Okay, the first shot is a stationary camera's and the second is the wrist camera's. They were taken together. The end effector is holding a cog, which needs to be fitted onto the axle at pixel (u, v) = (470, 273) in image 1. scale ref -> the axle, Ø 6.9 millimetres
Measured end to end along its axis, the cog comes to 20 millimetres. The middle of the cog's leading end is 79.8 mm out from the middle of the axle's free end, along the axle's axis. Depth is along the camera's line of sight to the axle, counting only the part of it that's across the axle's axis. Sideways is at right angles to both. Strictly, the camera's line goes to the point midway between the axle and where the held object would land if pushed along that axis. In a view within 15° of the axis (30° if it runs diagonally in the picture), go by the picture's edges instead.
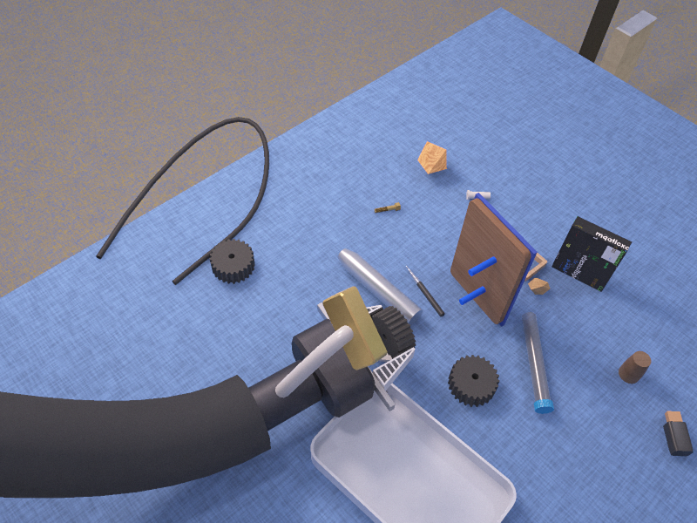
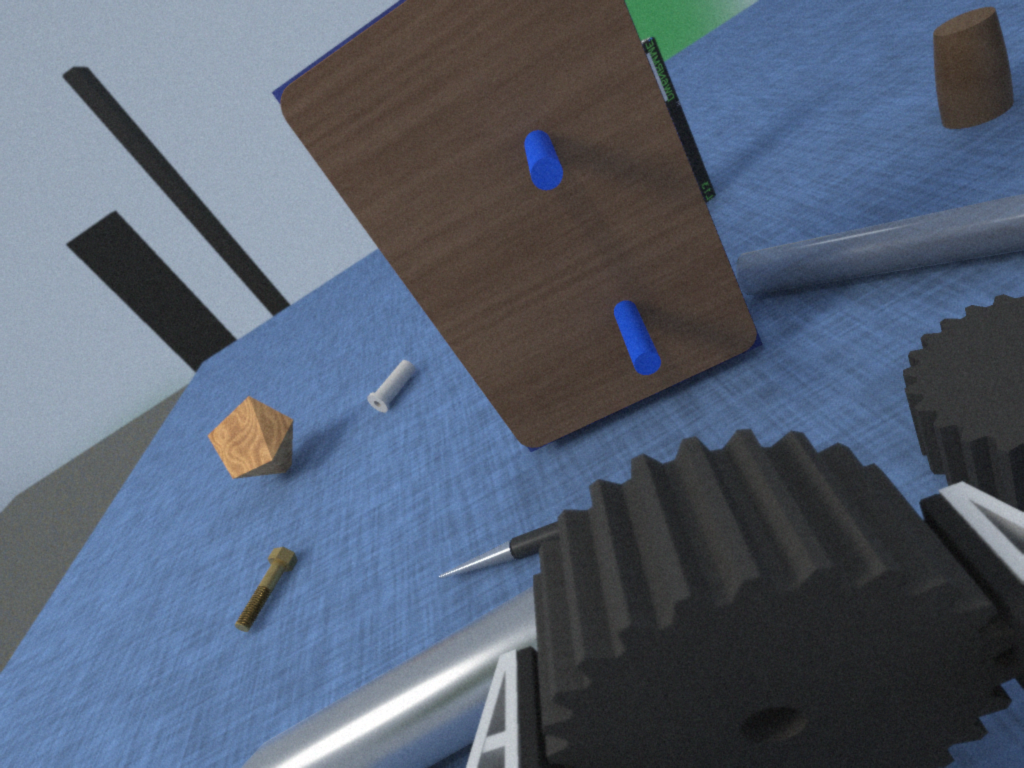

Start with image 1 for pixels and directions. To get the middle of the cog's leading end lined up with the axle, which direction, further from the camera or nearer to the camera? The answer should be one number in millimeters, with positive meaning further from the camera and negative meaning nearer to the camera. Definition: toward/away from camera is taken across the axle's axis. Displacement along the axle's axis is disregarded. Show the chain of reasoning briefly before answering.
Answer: Image 1: leading end at (401, 327), axle at (470, 273)
Image 2: leading end at (716, 576), axle at (546, 173)
Let g be the gap along the axis, d the offset away from image 1's camera, and s the offset downward in image 1
s ≈ 13.9 mm
In image 1 it looks 87.5 mm out along the axis: 0.88 g + 0.48 d - 0.01 s = 87.5
In image 2 it looks 56.9 mm out along the axis: 0.24 g + 0.95 d + 0.21 s = 56.9
Solving: g = 79.6 mm, d = 36.7 mm
So: -36.7

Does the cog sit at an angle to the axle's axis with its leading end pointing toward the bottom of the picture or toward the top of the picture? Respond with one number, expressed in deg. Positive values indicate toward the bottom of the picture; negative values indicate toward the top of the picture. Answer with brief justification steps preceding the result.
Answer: Leading end at (401, 327)
20 mm back along its center line: (385, 336)
If it were straight, that would be at (385, 336)
The difference has a component of 0.0 px toward the top of the picture
At about 1.01 px/mm, that's 0.0 / 1.01 = 0.0 mm
Its tail end leans asin(0.0 / 20) = 0° that way
So: 0
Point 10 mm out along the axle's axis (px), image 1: (462, 277)
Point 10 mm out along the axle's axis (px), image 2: (550, 186)
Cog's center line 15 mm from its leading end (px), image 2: (756, 680)
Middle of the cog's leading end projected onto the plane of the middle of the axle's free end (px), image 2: (616, 317)
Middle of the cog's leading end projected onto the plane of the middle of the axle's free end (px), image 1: (462, 293)

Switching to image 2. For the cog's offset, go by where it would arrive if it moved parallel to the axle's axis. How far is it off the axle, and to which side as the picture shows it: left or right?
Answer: 3.7 mm to the right

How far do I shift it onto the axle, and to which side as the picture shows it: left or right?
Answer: 3.7 mm to the left

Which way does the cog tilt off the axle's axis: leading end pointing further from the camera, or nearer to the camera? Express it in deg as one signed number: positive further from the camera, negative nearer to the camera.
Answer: 0

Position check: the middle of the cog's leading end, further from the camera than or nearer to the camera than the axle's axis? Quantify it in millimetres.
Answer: 38.9 mm further

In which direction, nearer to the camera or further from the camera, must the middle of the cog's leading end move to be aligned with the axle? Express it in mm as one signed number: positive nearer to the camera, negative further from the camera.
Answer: 38.9
